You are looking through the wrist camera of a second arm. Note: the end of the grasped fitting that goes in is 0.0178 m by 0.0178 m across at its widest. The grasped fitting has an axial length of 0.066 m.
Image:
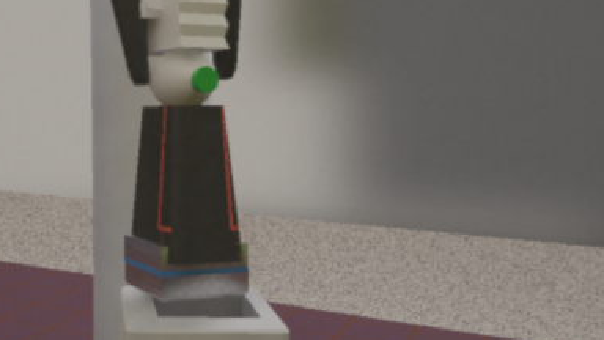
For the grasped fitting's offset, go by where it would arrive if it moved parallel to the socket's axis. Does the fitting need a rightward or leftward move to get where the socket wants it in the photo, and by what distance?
Rightward, 3 mm
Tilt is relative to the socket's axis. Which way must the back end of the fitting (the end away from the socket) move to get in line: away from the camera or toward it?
Toward it
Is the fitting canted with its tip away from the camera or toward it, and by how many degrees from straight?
Tip toward the camera, 3°
